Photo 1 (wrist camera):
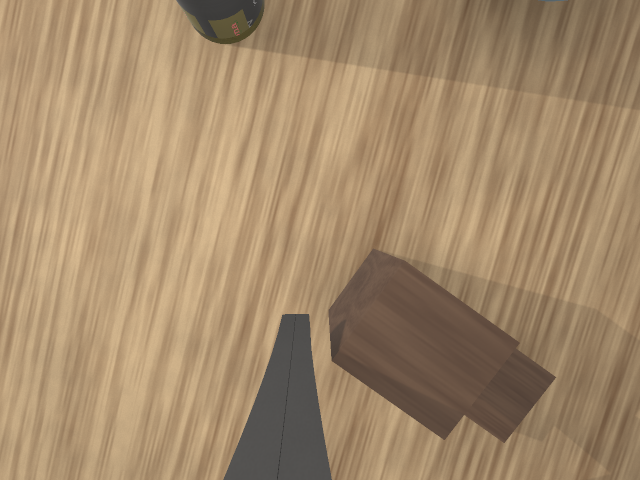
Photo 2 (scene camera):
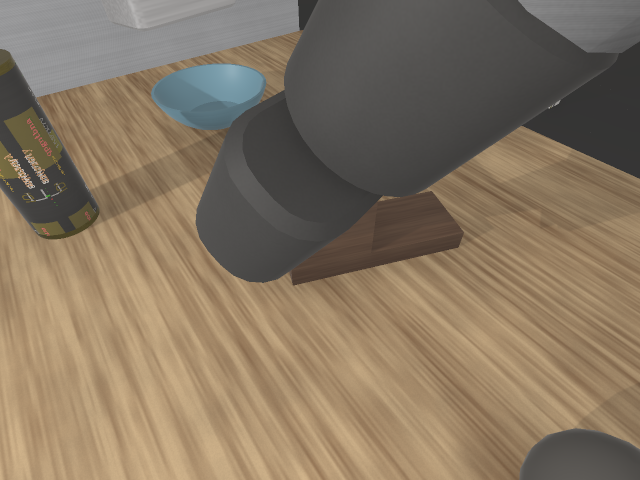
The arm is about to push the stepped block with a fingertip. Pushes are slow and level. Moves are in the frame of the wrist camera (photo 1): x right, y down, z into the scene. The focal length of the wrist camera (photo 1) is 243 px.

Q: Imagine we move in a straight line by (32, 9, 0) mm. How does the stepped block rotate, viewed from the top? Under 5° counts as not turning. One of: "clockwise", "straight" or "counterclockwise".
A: straight
